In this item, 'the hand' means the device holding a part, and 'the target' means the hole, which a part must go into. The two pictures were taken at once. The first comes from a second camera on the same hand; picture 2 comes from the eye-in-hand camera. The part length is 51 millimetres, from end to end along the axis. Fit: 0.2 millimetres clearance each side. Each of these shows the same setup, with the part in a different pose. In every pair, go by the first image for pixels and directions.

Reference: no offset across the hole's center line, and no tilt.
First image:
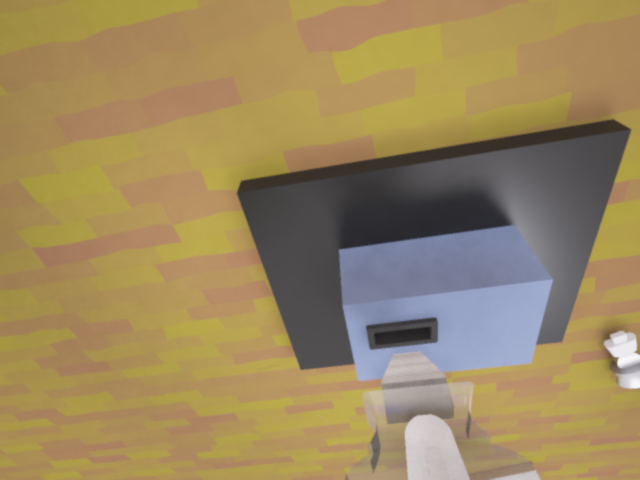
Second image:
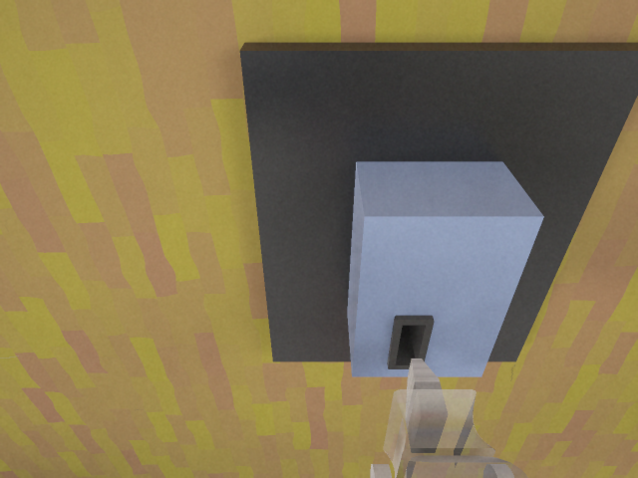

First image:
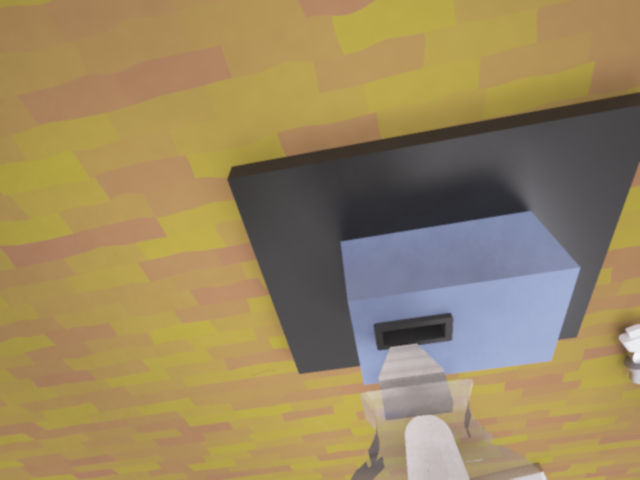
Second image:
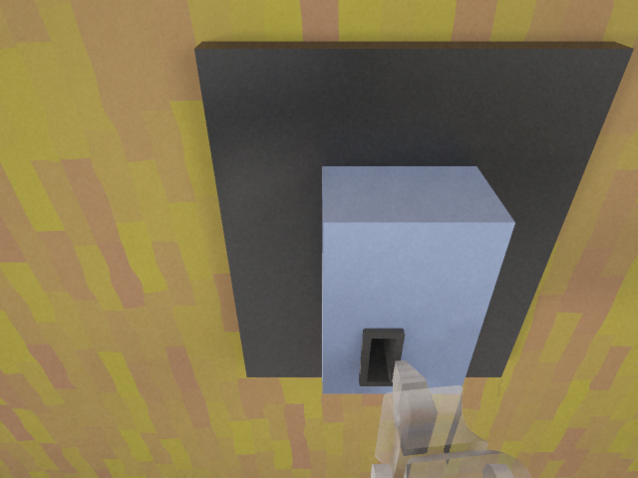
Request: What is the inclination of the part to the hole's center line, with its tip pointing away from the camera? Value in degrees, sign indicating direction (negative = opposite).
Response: -6
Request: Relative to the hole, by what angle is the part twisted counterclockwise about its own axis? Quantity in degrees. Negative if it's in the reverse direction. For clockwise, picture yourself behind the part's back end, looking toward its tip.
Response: 0
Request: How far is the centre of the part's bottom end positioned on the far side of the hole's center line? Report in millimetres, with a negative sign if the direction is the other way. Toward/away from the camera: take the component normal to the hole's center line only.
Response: 4.9

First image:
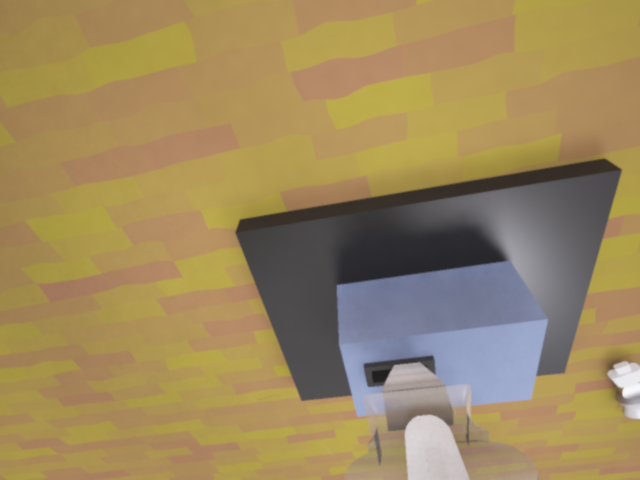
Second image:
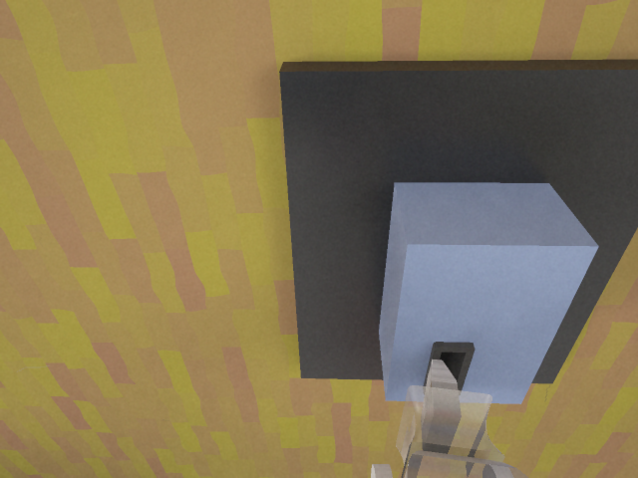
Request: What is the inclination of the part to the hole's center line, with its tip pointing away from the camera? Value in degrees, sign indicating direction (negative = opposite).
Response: 6
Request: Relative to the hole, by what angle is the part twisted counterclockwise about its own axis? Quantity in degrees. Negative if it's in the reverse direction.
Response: -1
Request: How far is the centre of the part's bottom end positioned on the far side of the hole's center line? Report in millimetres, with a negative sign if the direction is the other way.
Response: -4.1

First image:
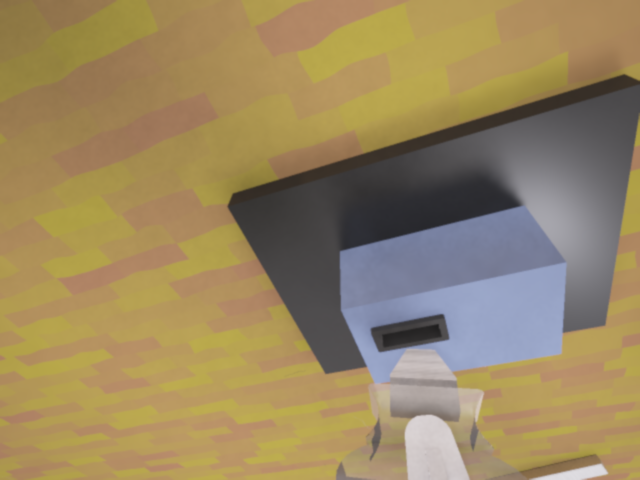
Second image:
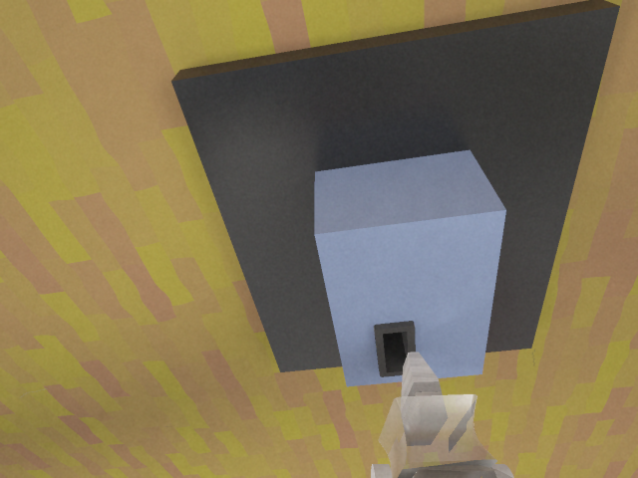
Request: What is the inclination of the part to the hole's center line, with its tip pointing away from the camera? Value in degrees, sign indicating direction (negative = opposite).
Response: -2
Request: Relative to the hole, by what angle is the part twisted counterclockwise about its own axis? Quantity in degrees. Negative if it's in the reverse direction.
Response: -11
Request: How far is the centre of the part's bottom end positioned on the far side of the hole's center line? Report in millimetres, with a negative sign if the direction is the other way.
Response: 3.4
